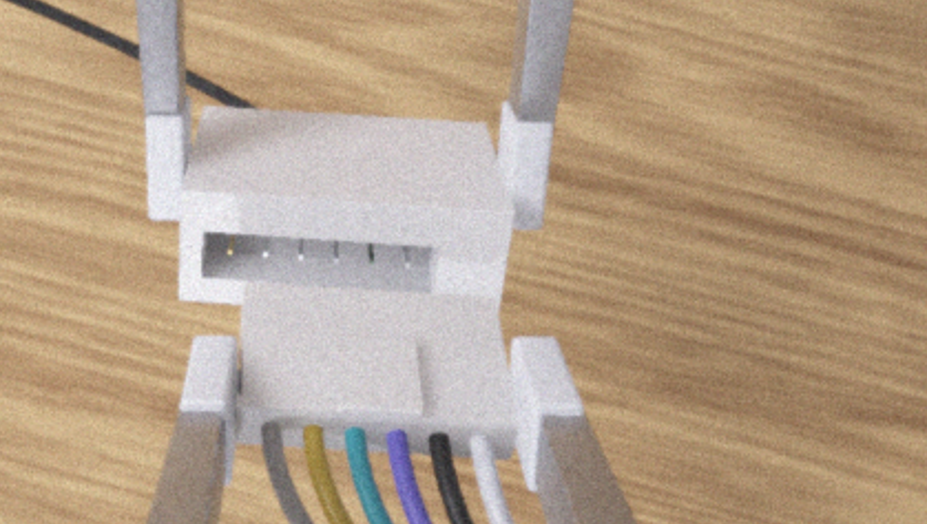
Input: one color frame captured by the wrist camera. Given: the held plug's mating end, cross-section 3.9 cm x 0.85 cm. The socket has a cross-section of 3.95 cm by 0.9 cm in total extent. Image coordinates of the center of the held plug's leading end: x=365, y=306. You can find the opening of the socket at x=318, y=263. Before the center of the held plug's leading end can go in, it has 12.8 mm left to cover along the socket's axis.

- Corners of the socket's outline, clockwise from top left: x=202, y=231, x=440, y=247, x=433, y=294, x=200, y=277
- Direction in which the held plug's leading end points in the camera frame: [0.04, -0.69, 0.72]
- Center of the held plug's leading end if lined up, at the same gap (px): x=317, y=301
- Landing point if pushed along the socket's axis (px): x=363, y=267
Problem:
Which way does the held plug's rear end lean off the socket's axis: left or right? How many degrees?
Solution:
1° right
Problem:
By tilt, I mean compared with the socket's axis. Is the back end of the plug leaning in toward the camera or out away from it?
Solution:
away
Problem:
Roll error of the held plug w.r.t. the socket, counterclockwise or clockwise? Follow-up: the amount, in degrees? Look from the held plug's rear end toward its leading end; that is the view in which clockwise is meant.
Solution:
2° clockwise
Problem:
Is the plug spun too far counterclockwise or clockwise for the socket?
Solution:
Clockwise
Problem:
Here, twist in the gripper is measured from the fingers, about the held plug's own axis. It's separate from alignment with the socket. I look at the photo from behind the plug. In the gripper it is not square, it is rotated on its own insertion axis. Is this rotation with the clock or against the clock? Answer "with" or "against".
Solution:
with
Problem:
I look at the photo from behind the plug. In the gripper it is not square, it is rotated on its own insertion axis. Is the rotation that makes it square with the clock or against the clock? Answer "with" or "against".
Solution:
against
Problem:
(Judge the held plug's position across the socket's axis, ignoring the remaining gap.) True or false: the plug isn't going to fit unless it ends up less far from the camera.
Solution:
True
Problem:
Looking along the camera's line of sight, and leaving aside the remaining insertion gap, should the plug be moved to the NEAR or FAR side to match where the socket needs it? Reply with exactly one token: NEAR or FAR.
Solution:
NEAR
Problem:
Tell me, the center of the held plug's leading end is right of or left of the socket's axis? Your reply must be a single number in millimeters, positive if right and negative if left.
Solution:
8
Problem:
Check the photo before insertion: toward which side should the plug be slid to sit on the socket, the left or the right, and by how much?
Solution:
The left, 8 mm
